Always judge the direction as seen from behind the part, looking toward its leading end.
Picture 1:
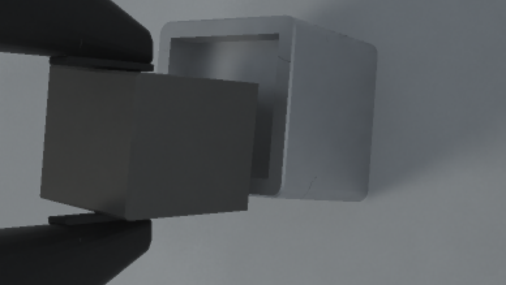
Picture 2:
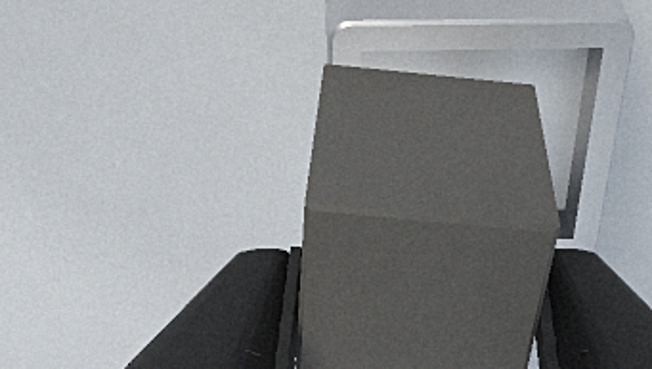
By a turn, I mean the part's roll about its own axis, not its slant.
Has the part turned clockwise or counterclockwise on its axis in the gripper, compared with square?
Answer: clockwise
